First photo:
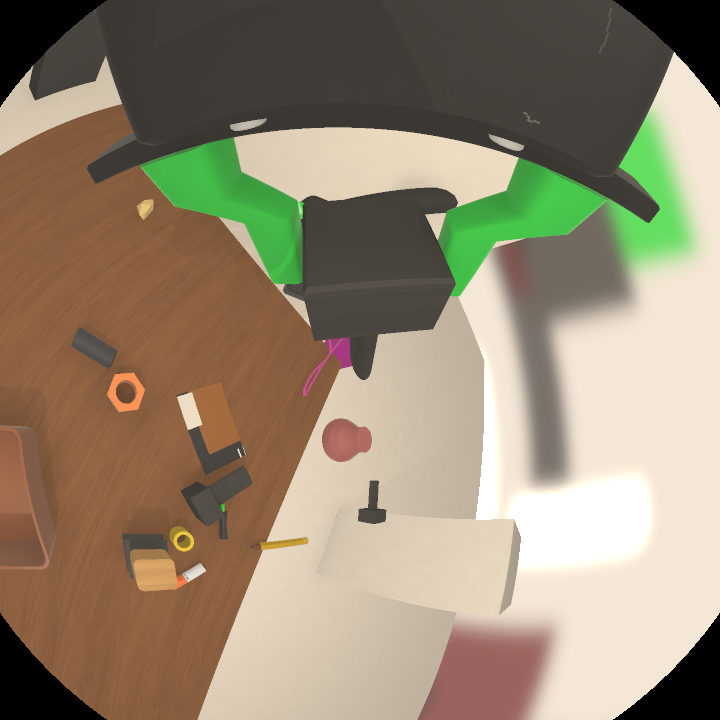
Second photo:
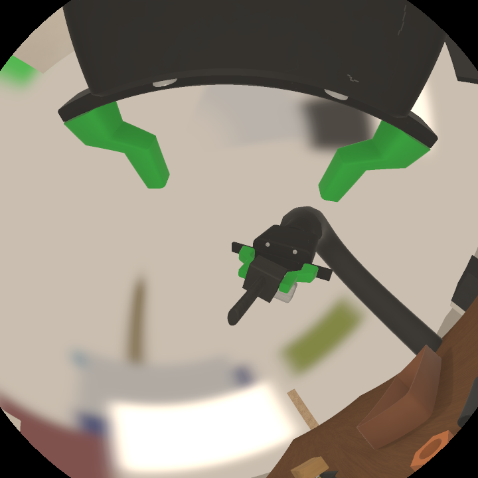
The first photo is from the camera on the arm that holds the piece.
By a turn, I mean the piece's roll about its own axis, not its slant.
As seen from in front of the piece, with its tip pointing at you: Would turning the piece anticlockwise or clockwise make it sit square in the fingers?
Anticlockwise
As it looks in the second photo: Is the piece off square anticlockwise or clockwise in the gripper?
Clockwise
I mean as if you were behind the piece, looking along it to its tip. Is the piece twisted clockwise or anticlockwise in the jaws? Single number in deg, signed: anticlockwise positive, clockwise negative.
+12
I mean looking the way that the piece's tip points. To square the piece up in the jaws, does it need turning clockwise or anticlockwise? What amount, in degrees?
12 degrees clockwise
